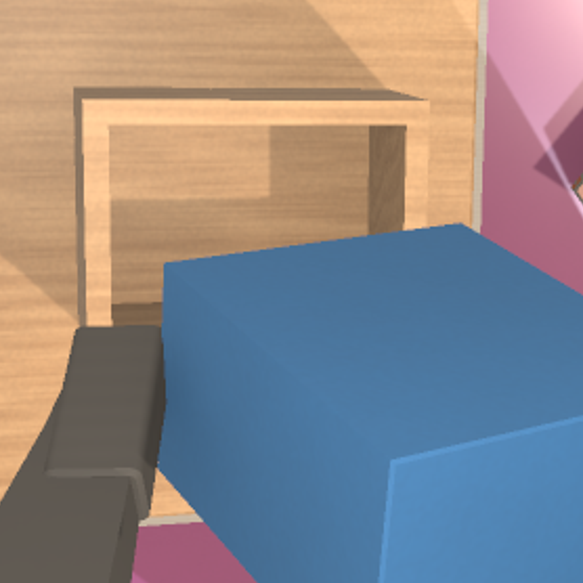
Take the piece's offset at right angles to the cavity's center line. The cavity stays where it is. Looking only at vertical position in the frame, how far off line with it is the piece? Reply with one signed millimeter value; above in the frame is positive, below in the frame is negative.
-3.4 mm

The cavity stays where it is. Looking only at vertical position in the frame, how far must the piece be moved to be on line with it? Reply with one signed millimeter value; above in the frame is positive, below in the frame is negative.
+3.4 mm

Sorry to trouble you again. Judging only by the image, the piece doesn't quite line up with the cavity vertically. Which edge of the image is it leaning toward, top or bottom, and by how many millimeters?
Bottom, 3.4 mm

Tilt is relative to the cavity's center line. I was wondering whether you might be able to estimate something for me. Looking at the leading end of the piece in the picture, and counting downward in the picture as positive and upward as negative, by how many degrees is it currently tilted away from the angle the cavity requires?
-11.7°

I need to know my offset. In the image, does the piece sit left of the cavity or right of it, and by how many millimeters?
Left of it, 3.4 mm

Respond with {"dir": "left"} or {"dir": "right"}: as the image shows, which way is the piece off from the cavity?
{"dir": "left"}

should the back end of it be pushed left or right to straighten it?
left

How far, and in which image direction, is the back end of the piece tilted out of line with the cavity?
17.3° to the right

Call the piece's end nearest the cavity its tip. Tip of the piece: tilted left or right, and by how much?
Left by 17.3°
